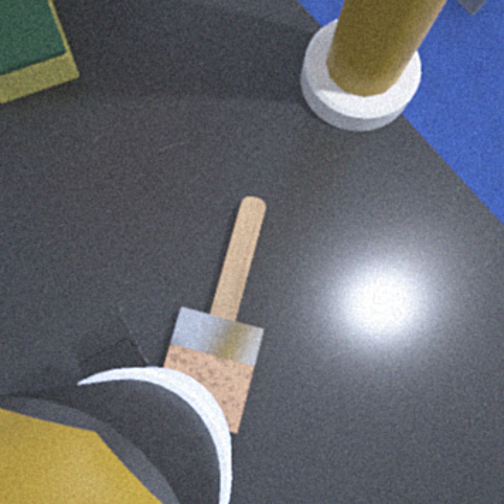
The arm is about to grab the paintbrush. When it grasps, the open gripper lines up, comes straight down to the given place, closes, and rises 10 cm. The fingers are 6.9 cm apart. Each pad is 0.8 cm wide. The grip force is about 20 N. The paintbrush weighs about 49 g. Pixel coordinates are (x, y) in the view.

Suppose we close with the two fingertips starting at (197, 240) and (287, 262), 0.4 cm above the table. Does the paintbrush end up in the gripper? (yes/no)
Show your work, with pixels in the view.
Way in: clear.
The fingers overlap it by 0.8 cm from their tips.
Width at the pads: 1.7 cm
Once gripped, the pads press on it head-on.
Weight: about 49 g
Center of mass: (219, 329), 6.0 cm horizontally from the middle of where it's gripped
The pads can hold that.
Answer: yes
